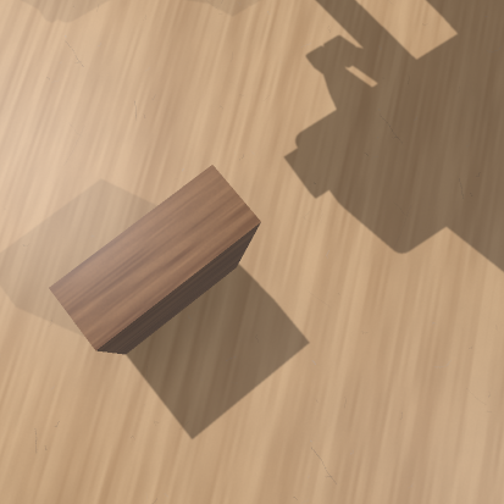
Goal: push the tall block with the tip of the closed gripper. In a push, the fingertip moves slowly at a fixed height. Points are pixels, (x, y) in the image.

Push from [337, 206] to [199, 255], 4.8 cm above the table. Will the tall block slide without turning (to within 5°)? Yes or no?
Yes

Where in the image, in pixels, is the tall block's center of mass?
[161, 275]

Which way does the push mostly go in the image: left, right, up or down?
left
